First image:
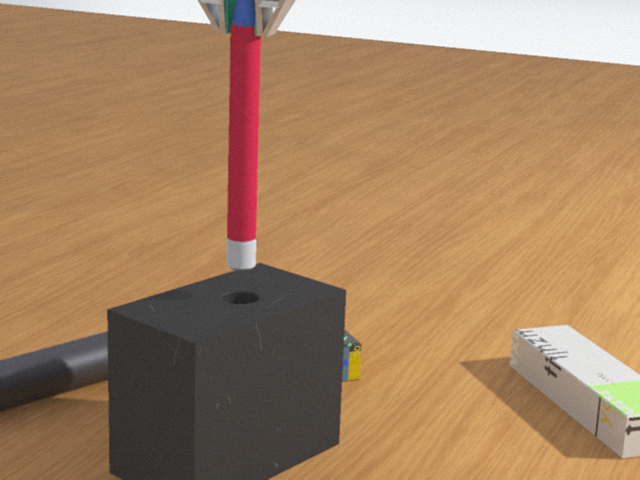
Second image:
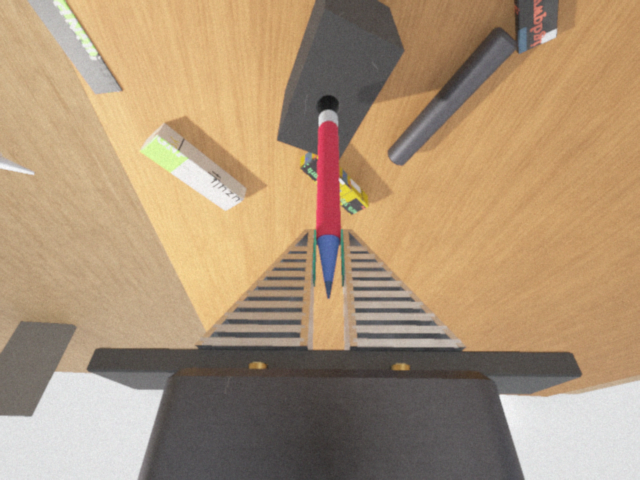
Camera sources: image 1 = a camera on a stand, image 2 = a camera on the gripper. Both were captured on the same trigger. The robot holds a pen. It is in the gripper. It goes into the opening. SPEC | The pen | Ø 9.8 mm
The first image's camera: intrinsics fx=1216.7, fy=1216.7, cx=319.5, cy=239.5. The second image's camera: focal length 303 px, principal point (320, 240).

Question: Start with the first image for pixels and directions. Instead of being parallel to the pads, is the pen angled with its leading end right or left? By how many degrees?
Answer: 0.0°
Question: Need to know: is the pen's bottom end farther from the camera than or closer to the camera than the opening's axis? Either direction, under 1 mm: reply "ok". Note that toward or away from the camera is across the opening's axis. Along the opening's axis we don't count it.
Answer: ok
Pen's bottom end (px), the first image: (240, 267)
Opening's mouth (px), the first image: (240, 297)
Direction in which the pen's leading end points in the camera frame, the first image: [-0.04, 0.96, 0.29]
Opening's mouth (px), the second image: (328, 106)
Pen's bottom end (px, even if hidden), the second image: (328, 117)
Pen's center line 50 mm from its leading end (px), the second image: (328, 182)
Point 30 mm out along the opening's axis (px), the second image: (328, 139)
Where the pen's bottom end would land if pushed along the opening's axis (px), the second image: (328, 106)
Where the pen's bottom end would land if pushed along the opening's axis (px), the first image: (240, 297)
